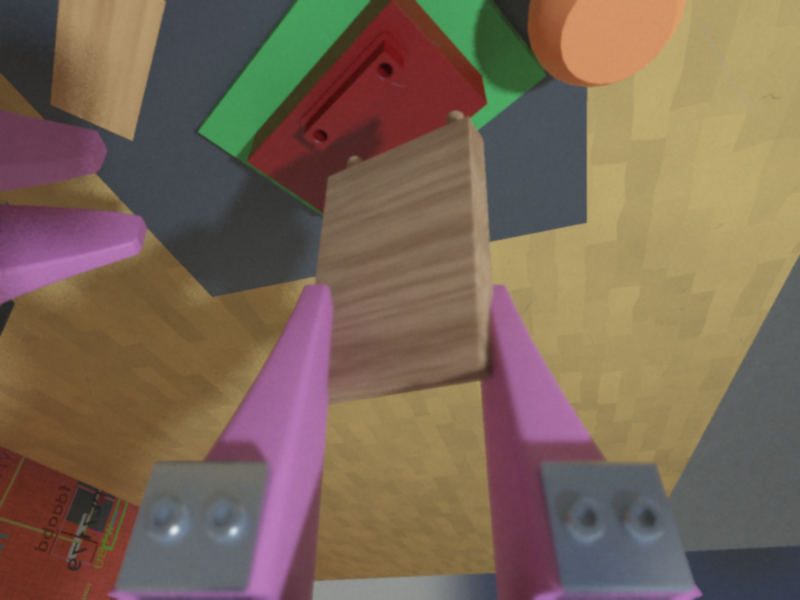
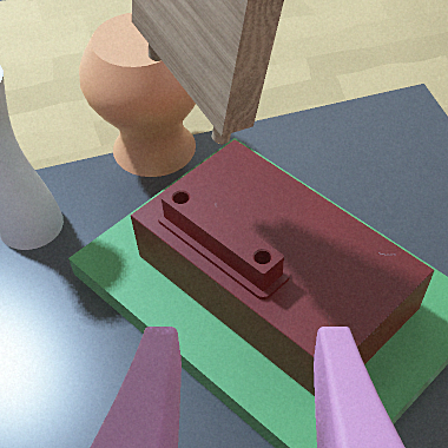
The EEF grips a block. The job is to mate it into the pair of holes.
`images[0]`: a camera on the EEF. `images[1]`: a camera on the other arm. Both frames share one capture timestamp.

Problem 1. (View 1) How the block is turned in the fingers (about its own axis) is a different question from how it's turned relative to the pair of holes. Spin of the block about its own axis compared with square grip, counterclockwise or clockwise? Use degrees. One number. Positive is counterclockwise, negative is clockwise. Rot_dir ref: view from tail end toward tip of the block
+31

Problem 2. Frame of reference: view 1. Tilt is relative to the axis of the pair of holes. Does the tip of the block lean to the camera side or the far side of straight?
It leans to the camera side, by 11°.

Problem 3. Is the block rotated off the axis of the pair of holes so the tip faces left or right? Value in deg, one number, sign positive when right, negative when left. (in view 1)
0

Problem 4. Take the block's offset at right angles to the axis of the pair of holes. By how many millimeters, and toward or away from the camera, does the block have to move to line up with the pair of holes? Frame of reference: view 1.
9.2 mm away from the camera.

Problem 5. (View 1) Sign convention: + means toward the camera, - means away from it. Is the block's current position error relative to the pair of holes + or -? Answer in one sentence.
The error is +.

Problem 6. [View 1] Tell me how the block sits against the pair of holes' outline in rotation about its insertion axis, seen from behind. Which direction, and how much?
Clockwise, 13 degrees

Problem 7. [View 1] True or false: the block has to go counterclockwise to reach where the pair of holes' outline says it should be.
True.

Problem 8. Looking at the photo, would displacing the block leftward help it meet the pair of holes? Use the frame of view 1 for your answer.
Yes
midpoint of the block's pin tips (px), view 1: (402, 139)
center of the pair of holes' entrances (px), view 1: (350, 105)
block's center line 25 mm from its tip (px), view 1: (399, 209)
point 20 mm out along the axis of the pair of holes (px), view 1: (346, 140)
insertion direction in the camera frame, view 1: [0.00, -0.79, 0.62]
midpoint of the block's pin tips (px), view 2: (187, 97)
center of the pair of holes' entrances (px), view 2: (220, 225)
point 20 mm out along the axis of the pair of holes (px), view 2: (217, 174)
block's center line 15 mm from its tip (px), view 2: (193, 46)
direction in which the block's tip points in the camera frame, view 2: [-0.18, 0.48, 0.85]
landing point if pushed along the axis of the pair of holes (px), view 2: (195, 183)
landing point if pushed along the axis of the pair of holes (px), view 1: (402, 84)
